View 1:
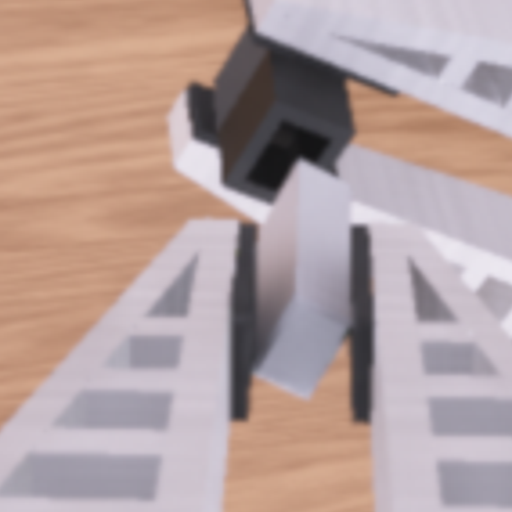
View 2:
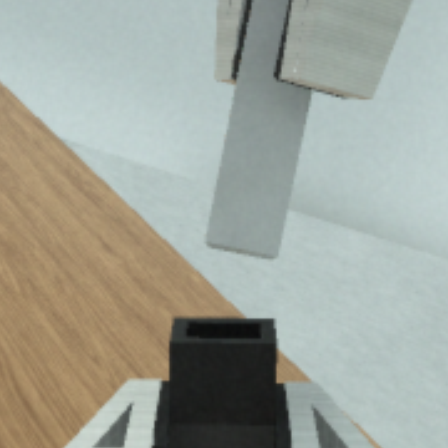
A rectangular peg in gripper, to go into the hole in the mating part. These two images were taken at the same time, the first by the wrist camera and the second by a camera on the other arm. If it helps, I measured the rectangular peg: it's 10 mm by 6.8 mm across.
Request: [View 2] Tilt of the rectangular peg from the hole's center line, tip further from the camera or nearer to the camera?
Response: nearer
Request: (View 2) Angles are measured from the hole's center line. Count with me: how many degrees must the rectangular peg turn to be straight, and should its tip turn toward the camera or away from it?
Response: 12 degrees, away from the camera.
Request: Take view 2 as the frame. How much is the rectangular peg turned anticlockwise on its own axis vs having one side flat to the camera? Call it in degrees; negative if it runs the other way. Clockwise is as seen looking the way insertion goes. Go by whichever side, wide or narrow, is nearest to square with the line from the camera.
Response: 2
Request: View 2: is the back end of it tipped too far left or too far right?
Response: right
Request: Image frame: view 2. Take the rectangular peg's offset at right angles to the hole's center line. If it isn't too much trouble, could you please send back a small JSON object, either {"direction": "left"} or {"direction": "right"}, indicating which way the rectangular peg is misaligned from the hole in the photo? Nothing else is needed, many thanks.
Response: {"direction": "right"}
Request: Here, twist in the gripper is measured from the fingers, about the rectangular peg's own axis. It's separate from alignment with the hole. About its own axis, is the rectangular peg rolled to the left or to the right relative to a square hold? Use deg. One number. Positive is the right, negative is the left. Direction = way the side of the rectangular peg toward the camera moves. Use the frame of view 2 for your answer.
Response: -27
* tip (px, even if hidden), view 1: (304, 204)
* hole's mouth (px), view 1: (288, 160)
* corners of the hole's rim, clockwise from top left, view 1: (282, 120), (333, 140), (293, 199), (244, 180)
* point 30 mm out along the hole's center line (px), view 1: (309, 324)
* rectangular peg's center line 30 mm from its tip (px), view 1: (302, 322)
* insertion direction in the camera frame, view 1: [-0.08, -0.62, 0.78]
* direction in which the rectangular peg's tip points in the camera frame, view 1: [0.01, -0.40, 0.92]
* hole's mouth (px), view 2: (223, 329)
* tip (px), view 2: (239, 253)
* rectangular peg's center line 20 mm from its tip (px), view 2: (269, 106)
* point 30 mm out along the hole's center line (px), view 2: (227, 111)
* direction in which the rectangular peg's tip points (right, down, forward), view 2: [-0.20, 0.97, 0.12]
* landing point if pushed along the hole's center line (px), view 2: (238, 330)
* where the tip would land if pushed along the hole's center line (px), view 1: (297, 149)
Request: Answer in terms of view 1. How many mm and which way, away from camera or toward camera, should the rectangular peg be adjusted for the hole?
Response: 1.6 mm away from the camera.
